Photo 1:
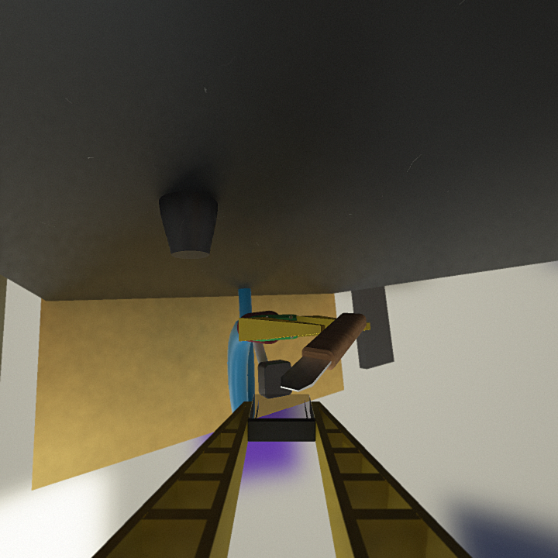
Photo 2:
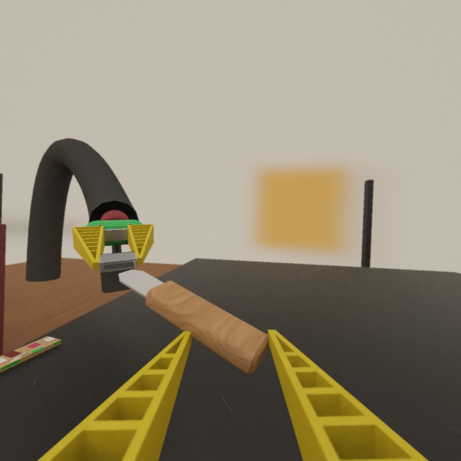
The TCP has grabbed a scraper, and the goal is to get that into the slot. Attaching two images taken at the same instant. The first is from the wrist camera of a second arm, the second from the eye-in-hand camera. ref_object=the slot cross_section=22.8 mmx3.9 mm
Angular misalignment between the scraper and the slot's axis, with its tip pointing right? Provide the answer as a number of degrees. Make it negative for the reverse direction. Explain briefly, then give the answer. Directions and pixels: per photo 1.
Tip at [289, 388]
50 mm back along its center line: [324, 350]
If it were straight, that would be at [287, 360]
The difference has a component of 36.7 px right
At about 1.39 px/mm, that's 36.7 / 1.39 = 26.4 mm
Its back end leans asin(26.4 / 50) = 32° that way, so its tip points left
Answer: -32
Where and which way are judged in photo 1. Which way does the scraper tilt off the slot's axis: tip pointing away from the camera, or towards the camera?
away
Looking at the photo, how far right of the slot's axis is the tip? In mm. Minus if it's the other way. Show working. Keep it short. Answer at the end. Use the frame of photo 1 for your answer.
Tip at [289, 388], slot at [281, 402]
Gap along the axis ≈ 14.1 mm
Pushed straight in, it lands at [290, 400]
Its miss has a component of 8.5 px right
Scale that way ≈ 2.0 px/mm
Offset = 8.5 / 2.0 = 4.2 mm
Answer: 4.2
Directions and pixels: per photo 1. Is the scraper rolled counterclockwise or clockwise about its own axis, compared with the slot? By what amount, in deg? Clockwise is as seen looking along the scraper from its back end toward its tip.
clockwise, 4°
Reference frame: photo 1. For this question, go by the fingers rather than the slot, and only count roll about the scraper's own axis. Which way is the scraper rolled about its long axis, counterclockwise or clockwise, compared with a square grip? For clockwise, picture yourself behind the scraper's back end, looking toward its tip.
clockwise
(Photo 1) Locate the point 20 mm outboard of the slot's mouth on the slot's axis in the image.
[281, 386]
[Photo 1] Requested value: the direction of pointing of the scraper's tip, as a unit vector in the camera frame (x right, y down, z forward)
[-0.52, 0.19, -0.83]
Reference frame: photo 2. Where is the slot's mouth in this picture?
[118, 265]
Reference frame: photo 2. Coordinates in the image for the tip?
[125, 271]
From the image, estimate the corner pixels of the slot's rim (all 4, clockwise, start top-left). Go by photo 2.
[102, 265], [133, 261], [134, 266], [102, 269]
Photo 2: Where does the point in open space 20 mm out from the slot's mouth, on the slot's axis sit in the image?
[119, 274]
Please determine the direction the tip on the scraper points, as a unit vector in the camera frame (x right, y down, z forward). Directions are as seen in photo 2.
[-0.84, -0.30, 0.44]
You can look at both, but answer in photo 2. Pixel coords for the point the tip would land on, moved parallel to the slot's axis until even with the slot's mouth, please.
[124, 266]
